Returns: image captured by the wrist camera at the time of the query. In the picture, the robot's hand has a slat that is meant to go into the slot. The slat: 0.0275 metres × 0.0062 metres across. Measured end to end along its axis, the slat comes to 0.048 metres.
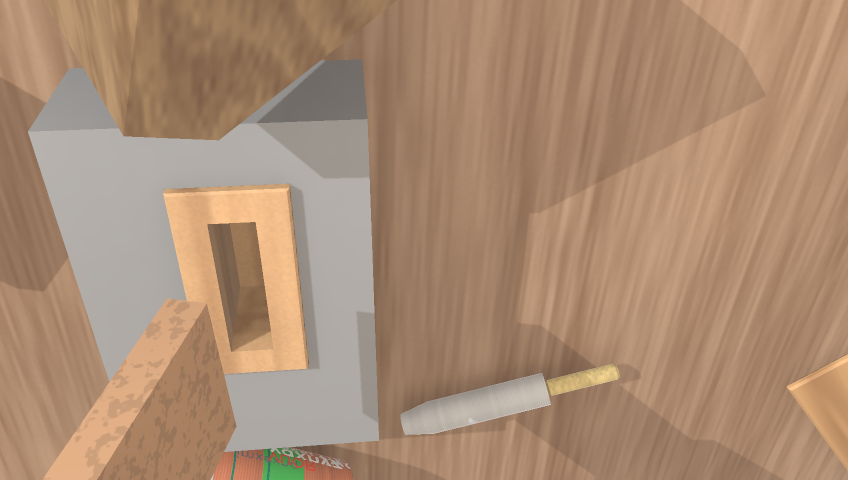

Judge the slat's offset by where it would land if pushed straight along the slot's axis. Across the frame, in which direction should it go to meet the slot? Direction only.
right
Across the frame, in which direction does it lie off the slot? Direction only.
left
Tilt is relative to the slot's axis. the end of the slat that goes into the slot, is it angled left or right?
right
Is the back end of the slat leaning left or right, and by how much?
Left, 16°
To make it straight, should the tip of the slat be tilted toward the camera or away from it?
The tip should be tilted 5° away from the camera.
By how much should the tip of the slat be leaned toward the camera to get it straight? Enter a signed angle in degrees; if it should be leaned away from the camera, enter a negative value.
-5°
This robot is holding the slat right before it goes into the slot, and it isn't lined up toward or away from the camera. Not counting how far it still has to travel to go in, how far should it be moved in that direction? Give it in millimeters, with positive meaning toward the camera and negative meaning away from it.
+1 mm
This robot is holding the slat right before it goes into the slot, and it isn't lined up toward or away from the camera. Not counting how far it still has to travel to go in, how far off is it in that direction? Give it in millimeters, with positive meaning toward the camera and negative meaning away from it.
-1 mm
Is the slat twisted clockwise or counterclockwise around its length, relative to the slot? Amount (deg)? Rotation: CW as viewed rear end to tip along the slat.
1 degree counterclockwise
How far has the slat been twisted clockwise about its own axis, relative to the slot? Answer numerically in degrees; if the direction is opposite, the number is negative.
-1
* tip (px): (204, 365)
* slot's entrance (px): (242, 290)
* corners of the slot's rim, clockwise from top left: (207, 224), (255, 221), (273, 349), (231, 351)
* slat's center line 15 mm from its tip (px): (161, 441)
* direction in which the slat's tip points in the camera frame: [0.19, -0.59, 0.78]
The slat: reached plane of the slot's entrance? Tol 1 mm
no
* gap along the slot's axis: 18 mm
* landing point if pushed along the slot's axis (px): (217, 292)
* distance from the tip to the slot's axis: 4 mm
